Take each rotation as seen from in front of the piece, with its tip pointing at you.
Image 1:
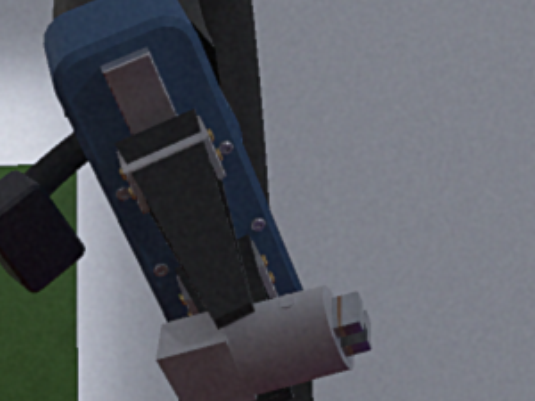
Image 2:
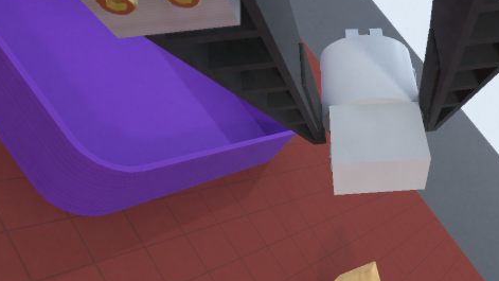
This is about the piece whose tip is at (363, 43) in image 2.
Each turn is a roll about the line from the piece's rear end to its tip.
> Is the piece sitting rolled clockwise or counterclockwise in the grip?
Counterclockwise
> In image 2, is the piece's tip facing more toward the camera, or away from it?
Away
